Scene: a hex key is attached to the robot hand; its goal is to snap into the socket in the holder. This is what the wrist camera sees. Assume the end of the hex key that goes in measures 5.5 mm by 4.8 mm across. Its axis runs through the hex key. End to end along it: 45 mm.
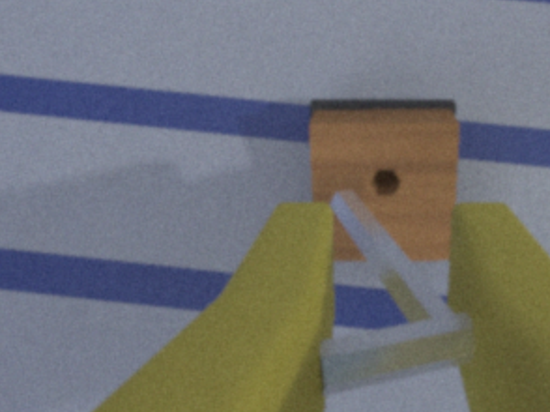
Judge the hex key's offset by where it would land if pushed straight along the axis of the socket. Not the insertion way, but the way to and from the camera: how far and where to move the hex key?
1.9 mm closer to the camera

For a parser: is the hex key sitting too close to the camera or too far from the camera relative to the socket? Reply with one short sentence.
It is too far from the camera.

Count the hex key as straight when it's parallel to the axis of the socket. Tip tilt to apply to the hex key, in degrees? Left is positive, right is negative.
-18°

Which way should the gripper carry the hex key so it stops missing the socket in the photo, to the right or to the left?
It should carry it to the right.

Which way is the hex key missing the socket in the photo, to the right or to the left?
It's missing it to the left.

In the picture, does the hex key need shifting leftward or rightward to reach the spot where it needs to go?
It needs shifting rightward.
